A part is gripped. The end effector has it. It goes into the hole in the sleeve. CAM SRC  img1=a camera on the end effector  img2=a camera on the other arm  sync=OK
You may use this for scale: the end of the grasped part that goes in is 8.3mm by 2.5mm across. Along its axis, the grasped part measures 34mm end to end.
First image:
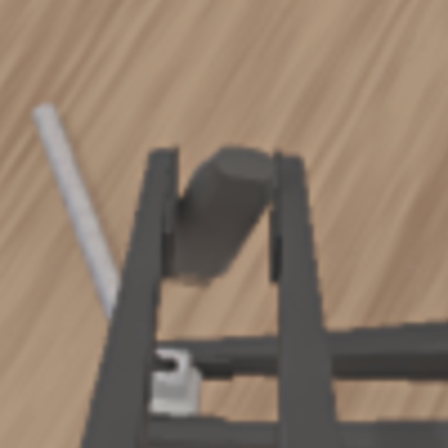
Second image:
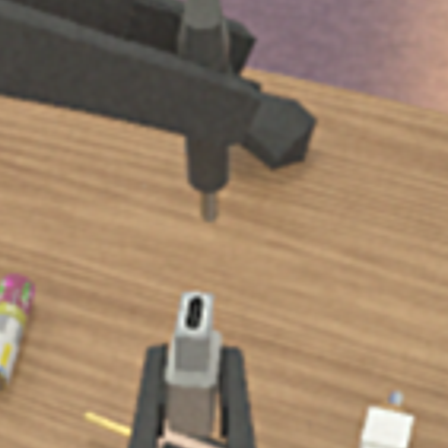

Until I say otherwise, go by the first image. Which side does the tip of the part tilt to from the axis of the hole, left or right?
left
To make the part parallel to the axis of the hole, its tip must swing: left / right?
right
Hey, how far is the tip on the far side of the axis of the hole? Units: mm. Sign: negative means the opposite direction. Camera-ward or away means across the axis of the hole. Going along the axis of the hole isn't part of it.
+1.0
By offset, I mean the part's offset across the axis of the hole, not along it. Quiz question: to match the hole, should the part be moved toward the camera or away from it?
Toward it
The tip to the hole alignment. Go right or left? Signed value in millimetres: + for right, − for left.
-5.9
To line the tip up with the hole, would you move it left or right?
left
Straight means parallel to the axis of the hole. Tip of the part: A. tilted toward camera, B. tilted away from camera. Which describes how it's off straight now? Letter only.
B
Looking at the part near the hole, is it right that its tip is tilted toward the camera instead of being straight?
No
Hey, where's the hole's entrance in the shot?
(151, 362)
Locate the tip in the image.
(182, 277)
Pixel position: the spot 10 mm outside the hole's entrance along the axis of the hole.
(147, 336)
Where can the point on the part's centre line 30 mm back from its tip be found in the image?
(236, 178)
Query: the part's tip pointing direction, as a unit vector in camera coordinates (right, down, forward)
[-0.21, 0.49, 0.84]
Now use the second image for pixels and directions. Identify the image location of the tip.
(209, 201)
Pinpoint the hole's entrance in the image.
(194, 313)
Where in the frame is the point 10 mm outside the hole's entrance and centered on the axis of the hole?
(195, 264)
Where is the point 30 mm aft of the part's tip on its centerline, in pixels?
(203, 36)
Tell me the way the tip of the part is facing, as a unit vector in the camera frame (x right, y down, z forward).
[0.05, 0.55, 0.83]
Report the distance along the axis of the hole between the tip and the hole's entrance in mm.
25.9 mm
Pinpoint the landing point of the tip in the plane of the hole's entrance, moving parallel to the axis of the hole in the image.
(206, 336)
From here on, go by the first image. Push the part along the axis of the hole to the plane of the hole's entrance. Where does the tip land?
(188, 352)
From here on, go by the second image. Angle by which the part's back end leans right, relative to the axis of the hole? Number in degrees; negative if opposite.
-2
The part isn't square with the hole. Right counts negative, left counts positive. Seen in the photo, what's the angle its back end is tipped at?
2°
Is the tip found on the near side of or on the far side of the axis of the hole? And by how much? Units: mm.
near side, 5.6 mm
